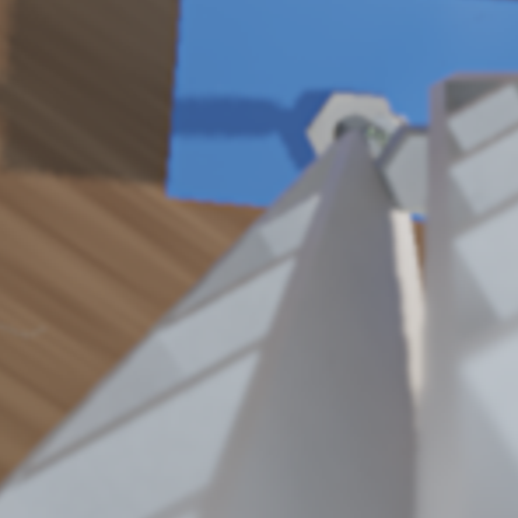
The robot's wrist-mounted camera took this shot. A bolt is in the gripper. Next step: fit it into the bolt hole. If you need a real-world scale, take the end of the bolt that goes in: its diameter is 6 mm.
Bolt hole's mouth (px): (355, 136)
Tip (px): (387, 133)
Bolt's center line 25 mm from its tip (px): (424, 170)
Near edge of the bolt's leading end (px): (387, 111)
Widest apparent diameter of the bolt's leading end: 43 px
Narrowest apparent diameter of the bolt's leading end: 41 px
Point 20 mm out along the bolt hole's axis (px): (350, 182)
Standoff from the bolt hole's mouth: 8 mm
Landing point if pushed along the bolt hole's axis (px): (387, 117)
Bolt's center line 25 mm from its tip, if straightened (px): (387, 195)

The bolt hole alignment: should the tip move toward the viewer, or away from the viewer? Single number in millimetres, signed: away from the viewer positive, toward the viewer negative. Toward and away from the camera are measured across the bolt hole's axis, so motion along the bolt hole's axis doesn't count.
3

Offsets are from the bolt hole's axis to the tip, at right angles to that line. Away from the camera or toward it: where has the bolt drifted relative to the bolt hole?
Toward it

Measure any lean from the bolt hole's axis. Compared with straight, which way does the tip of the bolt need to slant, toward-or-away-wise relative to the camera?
Toward the camera

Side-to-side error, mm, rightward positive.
4 mm

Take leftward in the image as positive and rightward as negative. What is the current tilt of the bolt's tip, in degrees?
9°
